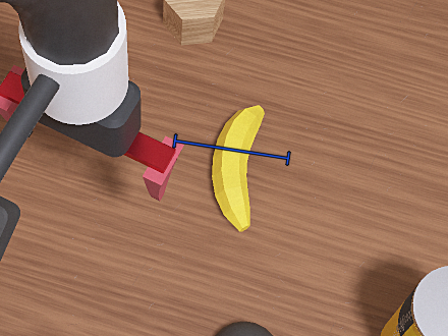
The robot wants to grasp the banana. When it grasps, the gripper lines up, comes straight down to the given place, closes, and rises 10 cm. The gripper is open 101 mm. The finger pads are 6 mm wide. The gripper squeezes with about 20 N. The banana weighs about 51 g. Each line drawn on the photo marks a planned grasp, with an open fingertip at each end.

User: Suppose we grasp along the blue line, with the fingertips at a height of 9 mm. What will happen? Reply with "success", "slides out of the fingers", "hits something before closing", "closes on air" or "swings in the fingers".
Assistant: success
